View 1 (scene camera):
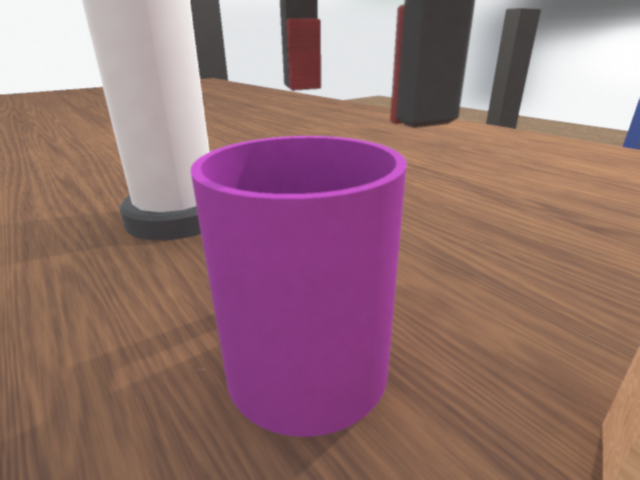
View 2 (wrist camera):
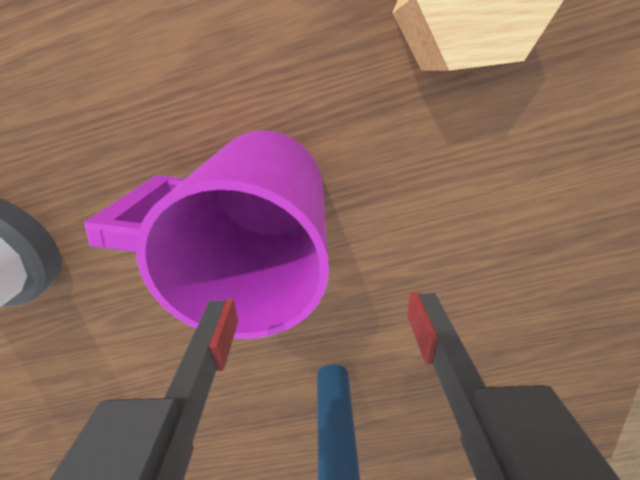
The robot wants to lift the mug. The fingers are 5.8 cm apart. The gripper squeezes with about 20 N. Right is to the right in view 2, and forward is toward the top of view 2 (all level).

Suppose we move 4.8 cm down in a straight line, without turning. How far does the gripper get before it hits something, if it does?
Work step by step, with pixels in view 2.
Path of the gripper's tip: (322, 306) to (320, 238)
Height above the table: 12.7 cm to 7.9 cm
Nothing is in the way.
Answer: All the way
